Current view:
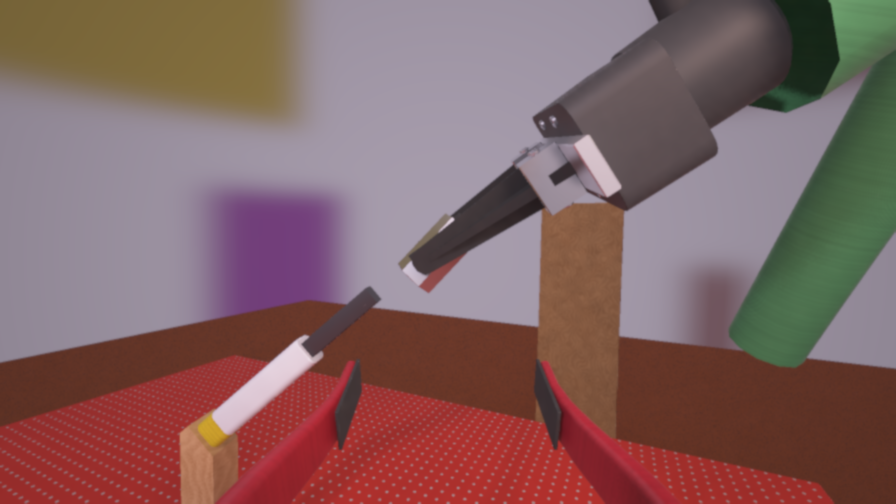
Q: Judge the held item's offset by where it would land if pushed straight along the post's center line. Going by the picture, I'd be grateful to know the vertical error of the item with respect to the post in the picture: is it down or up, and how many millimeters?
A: Down, 7 mm
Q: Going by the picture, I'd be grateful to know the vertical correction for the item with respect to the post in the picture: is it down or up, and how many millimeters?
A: Up, 7 mm
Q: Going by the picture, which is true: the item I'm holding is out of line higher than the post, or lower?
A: lower
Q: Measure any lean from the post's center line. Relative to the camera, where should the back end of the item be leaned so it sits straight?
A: Toward the camera
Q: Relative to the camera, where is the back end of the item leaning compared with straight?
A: Away from the camera
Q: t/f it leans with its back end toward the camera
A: false
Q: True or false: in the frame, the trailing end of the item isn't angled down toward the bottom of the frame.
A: True
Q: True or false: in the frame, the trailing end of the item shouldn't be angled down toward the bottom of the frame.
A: False
